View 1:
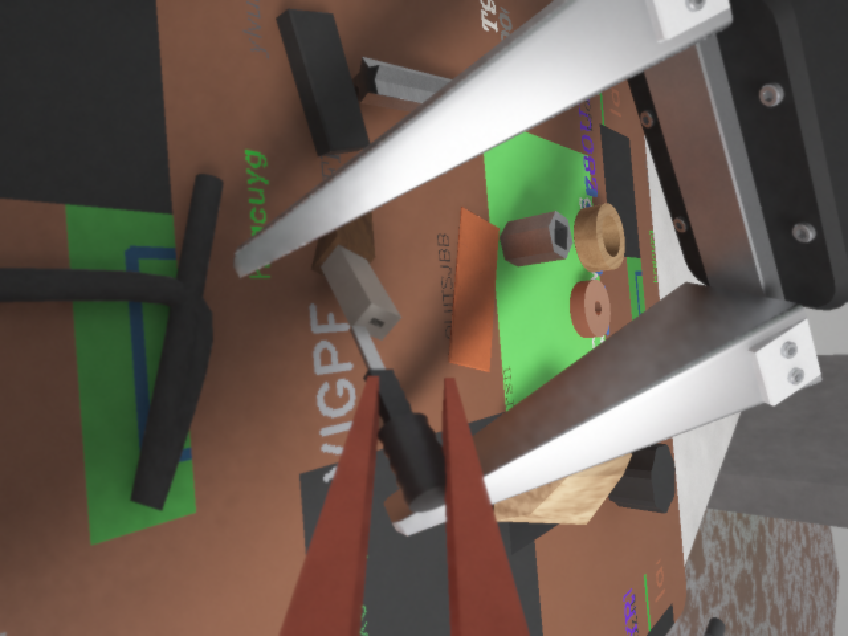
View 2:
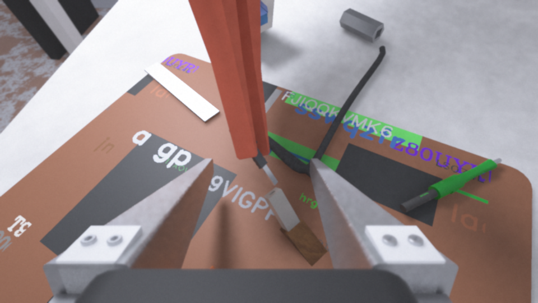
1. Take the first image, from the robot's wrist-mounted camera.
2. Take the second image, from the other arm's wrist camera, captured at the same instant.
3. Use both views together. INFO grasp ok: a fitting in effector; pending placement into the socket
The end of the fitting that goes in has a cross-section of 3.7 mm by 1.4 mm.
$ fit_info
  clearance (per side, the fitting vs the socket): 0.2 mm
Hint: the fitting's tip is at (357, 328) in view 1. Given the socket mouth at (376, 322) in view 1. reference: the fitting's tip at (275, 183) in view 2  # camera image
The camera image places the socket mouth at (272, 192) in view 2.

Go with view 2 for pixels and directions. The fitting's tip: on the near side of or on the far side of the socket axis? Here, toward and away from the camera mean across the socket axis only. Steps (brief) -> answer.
View 2: leading end at (275, 183), socket at (272, 192)
View 1: leading end at (357, 328), socket at (376, 322)
Let g be the gap along the axis, d the offset away from view 2's camera, and s the offset to the right in view 2
s ≈ 5.1 mm
In view 2 it looks 3.9 mm out along the axis: 0.92 g + 0.38 d - 0.01 s = 3.9
In view 1 it looks -4.7 mm across the axis (right is positive): -0.98 d - 0.19 s = -4.7
Solving: g = 2.7 mm, d = 3.8 mm
So: Far side

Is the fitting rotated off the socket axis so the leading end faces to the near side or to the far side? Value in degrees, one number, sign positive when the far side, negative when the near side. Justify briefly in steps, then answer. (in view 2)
If it were straight, the fitting would be seen about 69° from end-on
It's seen about 72° from end-on
Its rear end leans 72 - 69 = 3° to the far side, so its leading end points to the near side
So: -3

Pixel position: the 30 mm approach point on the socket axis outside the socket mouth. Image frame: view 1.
(425, 410)

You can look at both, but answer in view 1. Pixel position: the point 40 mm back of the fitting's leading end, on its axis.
(422, 470)

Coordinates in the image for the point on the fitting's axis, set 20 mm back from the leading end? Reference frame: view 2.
(259, 159)

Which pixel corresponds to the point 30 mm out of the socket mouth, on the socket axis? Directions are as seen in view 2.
(249, 154)

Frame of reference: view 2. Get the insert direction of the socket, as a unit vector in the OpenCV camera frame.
[0.48, 0.84, 0.25]

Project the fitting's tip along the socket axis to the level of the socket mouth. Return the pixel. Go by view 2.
(277, 186)

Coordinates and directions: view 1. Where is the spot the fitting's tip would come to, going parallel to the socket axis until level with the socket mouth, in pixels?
(353, 321)

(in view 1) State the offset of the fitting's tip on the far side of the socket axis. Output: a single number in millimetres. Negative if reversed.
-4.2

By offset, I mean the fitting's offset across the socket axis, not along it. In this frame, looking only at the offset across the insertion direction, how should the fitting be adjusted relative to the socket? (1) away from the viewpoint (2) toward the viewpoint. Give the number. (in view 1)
1

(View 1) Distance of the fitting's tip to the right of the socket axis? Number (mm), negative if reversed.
-4.8

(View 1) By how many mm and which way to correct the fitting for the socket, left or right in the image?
4.8 mm right
